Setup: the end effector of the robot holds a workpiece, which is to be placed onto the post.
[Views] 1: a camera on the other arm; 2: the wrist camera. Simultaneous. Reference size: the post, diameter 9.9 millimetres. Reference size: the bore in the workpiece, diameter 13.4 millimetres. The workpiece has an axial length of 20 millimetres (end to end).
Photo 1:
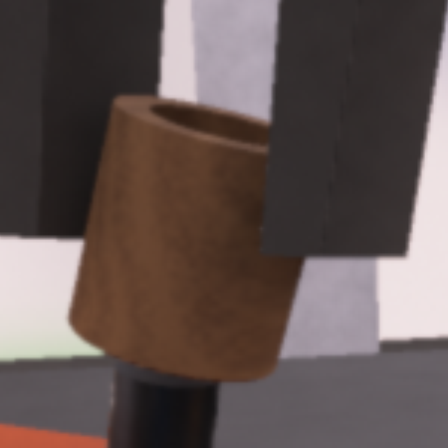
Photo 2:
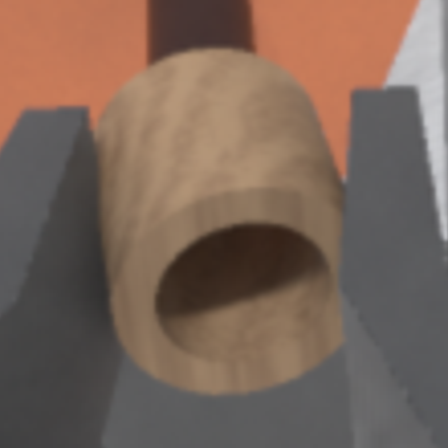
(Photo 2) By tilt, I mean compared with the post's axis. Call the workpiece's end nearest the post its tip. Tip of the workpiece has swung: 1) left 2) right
1

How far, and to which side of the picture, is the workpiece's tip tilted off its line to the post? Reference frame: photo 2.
6° to the left

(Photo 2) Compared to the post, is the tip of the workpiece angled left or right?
Left.

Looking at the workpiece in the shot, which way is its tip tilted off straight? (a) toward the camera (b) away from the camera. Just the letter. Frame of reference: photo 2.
b

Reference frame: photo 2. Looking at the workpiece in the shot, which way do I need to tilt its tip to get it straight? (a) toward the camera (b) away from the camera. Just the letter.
a
